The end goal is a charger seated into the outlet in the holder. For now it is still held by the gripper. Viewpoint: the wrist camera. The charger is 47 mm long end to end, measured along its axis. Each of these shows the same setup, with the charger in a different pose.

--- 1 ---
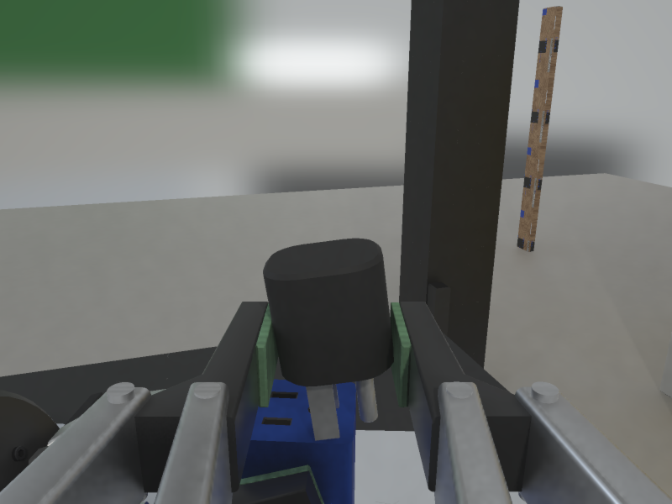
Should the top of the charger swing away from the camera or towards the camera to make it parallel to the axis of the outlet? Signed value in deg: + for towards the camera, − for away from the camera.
0

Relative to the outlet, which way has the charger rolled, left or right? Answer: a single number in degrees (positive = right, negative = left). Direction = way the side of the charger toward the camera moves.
+4

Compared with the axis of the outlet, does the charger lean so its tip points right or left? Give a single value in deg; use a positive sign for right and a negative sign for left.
+8

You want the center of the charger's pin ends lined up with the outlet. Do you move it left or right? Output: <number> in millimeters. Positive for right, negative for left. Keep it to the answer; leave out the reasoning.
-13.2

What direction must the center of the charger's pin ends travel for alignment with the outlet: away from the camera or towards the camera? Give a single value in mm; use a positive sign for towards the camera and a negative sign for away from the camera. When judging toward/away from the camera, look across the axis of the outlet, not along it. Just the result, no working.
-9.9
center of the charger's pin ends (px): (347, 420)
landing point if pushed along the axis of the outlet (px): (347, 429)

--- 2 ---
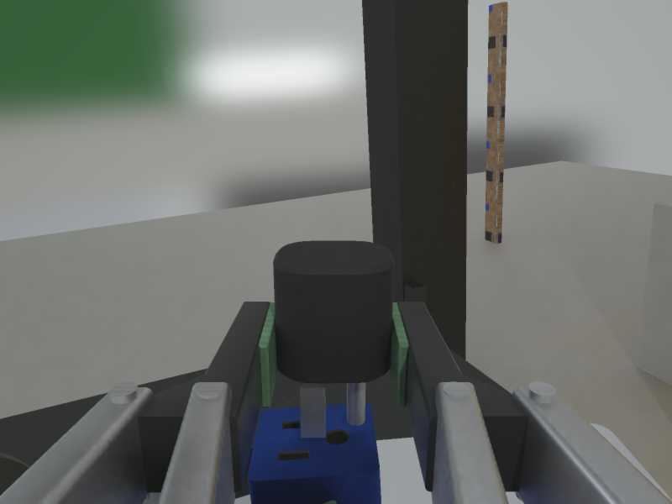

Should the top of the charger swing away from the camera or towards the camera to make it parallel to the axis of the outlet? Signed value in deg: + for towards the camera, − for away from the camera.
-1

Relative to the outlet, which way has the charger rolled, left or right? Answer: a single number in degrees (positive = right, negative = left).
-1

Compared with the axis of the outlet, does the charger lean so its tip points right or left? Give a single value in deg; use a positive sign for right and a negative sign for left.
-4

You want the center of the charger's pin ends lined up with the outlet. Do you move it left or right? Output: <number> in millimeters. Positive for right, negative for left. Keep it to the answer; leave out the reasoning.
-5.3

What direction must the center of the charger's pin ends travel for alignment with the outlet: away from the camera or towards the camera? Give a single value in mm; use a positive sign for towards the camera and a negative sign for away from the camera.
+1.9
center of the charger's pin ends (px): (333, 421)
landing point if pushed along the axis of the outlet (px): (334, 431)

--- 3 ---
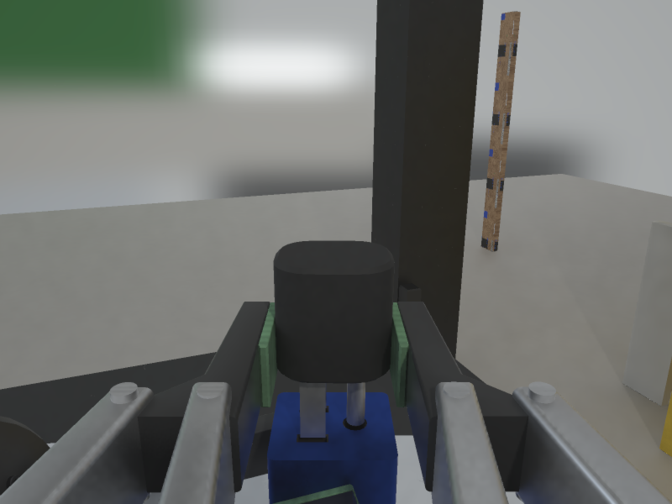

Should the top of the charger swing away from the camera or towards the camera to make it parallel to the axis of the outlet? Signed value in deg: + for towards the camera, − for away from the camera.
0

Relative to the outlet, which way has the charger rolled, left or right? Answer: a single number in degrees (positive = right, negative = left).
0

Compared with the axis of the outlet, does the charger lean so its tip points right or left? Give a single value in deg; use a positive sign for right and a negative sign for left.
0

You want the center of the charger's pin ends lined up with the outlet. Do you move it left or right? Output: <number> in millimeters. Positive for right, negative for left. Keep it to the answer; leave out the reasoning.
-0.2

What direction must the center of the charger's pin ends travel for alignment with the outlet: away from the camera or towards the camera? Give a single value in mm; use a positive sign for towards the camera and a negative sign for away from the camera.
-0.2
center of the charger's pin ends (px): (333, 421)
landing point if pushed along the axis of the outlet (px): (333, 423)

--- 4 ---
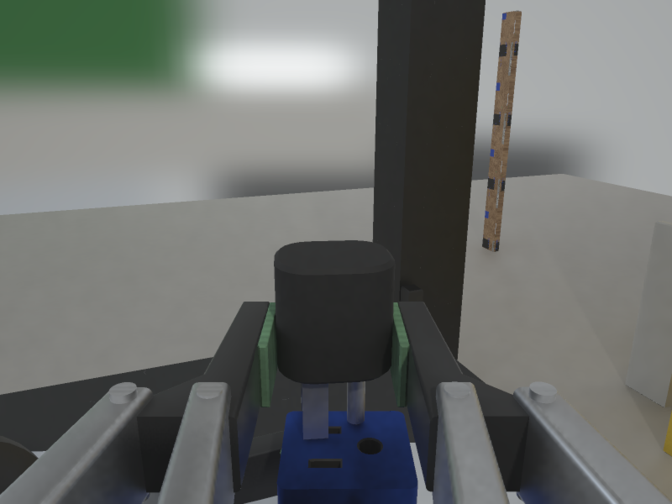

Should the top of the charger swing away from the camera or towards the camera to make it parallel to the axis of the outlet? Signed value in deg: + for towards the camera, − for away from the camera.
0

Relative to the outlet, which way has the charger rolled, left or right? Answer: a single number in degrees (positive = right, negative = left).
+5

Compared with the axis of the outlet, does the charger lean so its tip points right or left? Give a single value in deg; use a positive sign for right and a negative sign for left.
0

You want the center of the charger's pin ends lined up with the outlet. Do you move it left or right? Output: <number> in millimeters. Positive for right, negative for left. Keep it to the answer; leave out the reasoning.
+3.3

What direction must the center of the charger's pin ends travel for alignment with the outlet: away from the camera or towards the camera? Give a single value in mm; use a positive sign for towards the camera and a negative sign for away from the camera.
+9.6
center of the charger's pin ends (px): (333, 421)
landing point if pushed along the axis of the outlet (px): (333, 422)

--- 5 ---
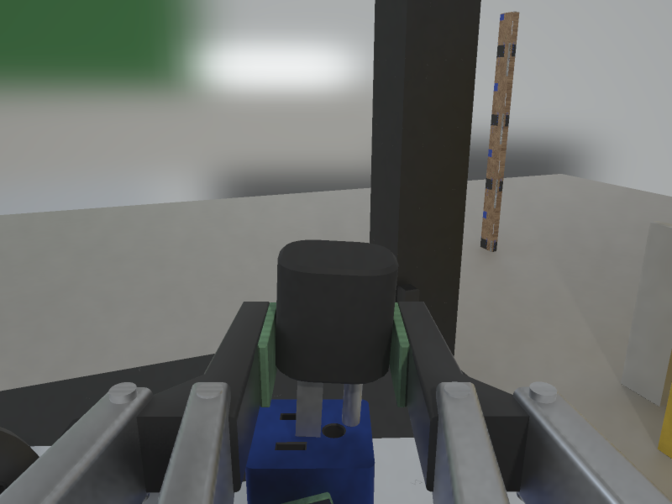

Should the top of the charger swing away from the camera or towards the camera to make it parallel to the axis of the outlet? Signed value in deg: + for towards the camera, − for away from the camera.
0

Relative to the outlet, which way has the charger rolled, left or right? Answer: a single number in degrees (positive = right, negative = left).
0

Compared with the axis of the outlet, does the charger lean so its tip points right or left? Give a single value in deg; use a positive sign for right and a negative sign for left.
-3

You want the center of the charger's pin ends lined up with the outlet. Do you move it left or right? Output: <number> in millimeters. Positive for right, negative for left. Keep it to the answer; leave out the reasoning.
-4.4

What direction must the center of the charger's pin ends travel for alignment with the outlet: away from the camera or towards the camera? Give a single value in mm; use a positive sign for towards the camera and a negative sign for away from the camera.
-0.7
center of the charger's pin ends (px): (328, 421)
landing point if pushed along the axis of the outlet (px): (328, 431)

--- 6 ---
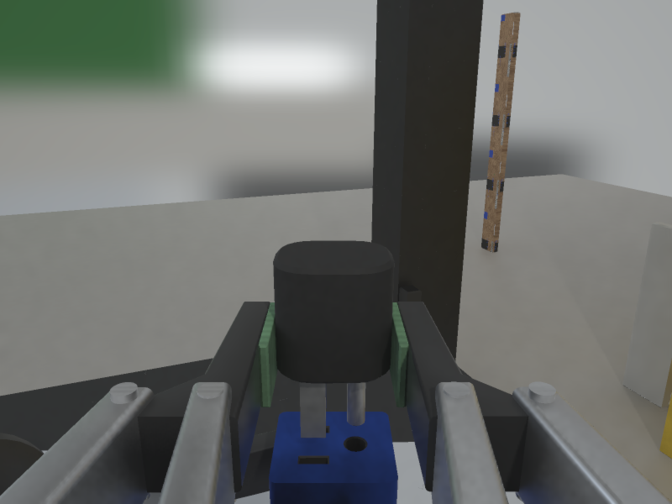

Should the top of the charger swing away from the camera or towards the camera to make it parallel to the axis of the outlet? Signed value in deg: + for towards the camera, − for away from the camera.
0

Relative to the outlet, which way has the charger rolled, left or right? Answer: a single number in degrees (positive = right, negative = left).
0

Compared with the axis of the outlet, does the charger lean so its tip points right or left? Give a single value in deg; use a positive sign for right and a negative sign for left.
0

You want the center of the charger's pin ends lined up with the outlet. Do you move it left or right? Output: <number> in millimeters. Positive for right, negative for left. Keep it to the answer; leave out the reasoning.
0.0

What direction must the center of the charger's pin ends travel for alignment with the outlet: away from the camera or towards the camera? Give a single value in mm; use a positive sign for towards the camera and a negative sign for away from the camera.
0.0
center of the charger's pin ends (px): (333, 421)
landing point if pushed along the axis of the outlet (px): (333, 443)

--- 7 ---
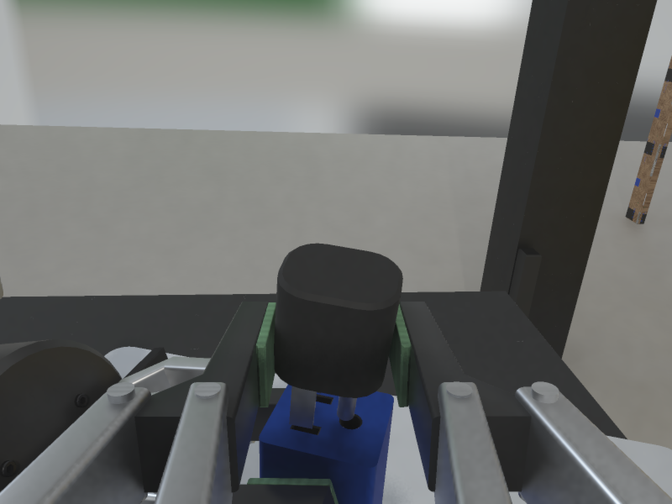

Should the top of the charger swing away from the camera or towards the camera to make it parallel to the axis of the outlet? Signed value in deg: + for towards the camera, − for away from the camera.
-7

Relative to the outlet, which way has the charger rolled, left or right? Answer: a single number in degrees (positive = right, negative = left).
+6

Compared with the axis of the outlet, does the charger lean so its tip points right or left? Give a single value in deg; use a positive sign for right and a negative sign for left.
-3

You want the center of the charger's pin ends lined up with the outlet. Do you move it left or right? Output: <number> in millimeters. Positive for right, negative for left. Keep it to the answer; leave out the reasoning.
+1.7

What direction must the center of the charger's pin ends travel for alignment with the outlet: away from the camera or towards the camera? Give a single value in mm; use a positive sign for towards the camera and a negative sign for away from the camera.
-0.7
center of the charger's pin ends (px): (324, 410)
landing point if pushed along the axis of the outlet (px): (323, 417)

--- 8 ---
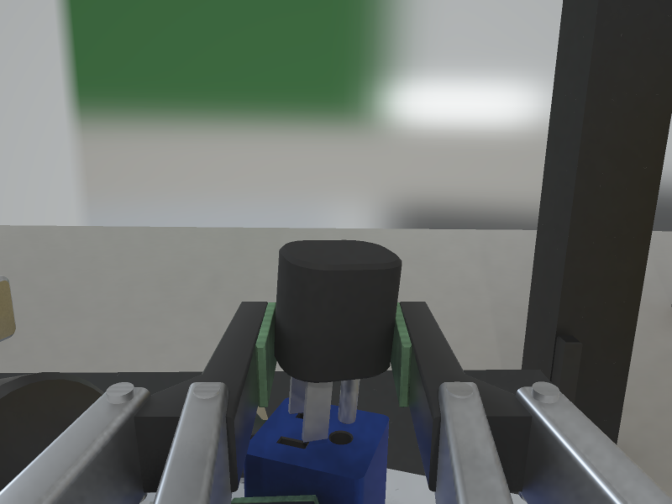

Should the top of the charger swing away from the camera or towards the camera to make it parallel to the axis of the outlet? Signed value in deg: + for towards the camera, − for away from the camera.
-1

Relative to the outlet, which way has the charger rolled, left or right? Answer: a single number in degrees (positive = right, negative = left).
+39

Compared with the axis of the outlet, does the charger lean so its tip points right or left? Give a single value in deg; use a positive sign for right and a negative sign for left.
-4

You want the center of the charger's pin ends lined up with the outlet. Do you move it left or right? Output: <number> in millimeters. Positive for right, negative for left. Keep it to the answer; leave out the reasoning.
-1.5

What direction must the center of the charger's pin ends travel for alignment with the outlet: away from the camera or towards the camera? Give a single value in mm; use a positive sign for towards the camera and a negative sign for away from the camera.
-1.3
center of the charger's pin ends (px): (325, 423)
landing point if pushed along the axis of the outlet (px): (325, 435)
